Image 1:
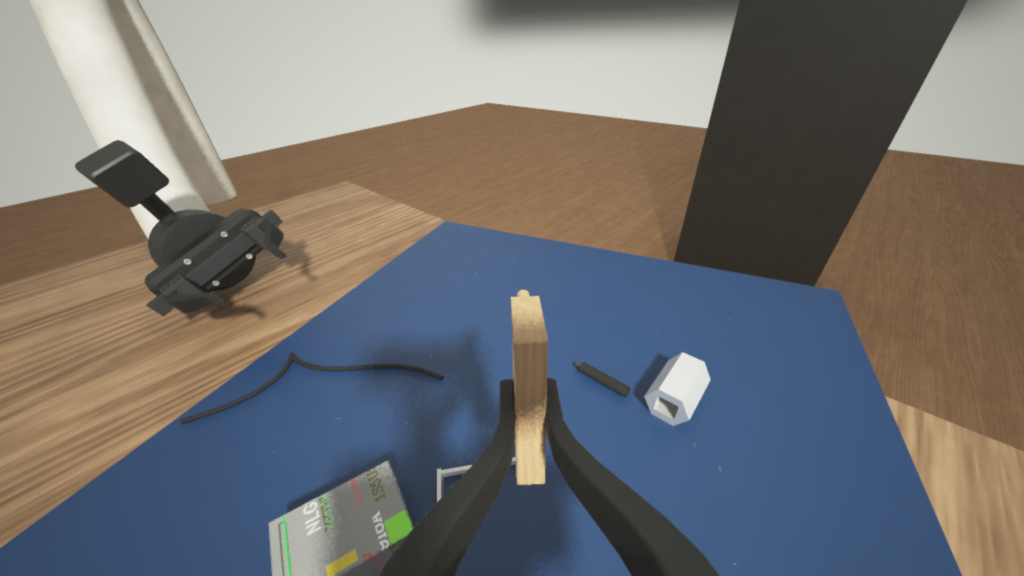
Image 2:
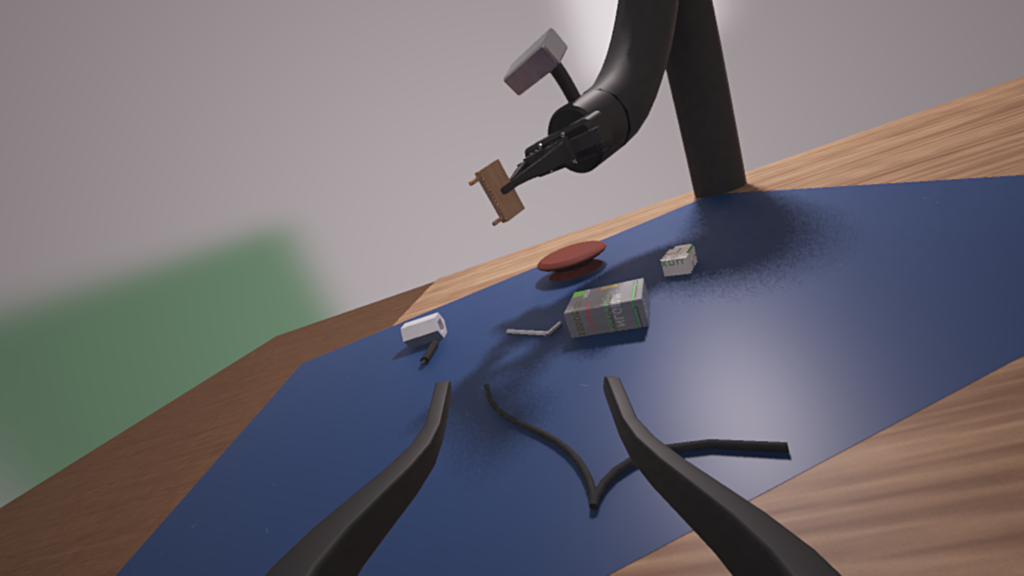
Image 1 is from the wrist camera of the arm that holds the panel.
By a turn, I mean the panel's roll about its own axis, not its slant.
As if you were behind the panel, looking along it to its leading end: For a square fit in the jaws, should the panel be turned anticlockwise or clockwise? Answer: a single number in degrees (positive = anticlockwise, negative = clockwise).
0

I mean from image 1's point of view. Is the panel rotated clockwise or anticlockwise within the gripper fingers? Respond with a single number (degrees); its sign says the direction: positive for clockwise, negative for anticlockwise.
0
